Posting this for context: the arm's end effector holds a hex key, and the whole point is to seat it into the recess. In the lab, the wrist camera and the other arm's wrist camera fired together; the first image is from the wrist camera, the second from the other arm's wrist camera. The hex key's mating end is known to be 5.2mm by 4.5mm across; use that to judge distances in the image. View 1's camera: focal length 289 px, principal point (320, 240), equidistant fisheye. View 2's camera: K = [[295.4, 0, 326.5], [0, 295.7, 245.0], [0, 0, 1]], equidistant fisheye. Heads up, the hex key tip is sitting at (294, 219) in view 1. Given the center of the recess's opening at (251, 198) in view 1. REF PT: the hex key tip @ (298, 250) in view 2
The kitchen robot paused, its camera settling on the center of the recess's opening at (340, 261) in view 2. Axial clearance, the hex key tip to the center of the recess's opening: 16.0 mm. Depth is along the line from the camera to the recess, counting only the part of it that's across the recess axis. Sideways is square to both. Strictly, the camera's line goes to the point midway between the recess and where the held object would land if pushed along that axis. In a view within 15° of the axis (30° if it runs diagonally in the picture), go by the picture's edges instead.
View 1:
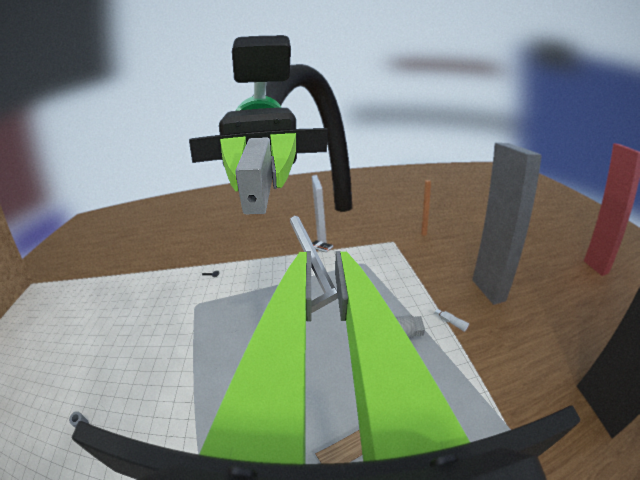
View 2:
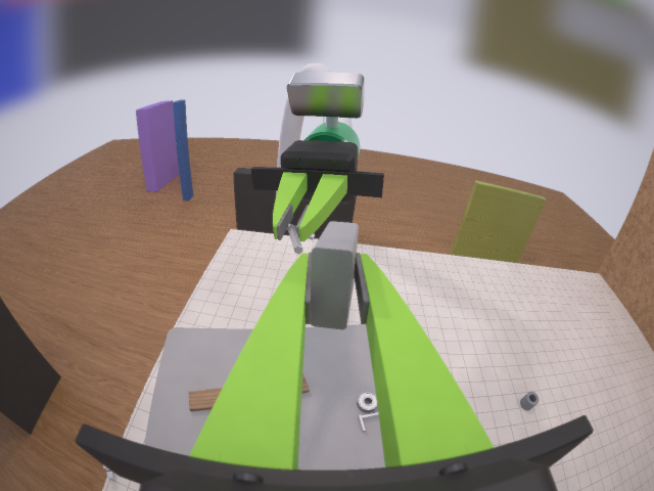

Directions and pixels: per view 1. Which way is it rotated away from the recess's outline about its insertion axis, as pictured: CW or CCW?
CCW
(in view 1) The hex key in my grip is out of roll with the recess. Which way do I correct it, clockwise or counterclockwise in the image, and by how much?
Clockwise, by 24°.
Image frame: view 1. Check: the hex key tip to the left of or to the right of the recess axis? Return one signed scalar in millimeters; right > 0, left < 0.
24.5
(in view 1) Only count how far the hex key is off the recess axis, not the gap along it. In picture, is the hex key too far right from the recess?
Yes
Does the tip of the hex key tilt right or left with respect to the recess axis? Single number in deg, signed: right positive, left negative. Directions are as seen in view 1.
-20
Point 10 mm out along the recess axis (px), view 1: (249, 209)
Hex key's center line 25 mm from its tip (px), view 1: (310, 252)
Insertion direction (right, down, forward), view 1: [-0.02, -0.70, 0.71]
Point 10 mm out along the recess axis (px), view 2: (343, 254)
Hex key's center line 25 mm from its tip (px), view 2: (294, 237)
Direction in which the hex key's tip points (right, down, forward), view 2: [0.20, 0.30, -0.93]
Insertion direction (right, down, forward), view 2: [-0.15, 0.30, -0.94]
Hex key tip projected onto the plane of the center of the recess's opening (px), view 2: (291, 260)
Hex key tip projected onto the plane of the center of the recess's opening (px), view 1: (295, 200)
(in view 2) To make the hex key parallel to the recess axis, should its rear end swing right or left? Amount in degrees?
18 degrees right
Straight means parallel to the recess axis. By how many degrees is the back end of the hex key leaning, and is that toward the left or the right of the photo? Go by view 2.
18°, toward the left.
